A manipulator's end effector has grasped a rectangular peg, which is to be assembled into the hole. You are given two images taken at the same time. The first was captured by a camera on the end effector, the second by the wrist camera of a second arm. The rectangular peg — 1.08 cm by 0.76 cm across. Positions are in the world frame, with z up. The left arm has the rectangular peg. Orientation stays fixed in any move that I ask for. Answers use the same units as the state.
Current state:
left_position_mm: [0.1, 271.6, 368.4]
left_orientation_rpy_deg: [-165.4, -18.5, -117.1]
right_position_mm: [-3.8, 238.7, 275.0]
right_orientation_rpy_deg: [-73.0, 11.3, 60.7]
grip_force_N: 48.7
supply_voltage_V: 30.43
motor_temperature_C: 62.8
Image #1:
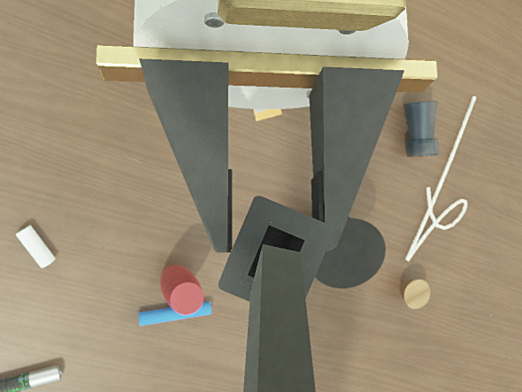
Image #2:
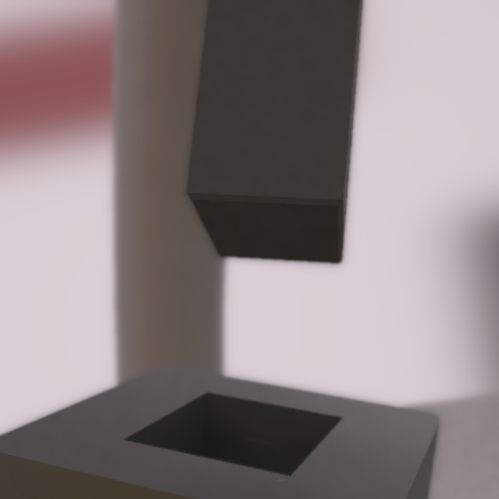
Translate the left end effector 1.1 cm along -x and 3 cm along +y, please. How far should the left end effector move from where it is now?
[-11.0, 30.0, 0.0]
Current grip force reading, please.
48.7 N
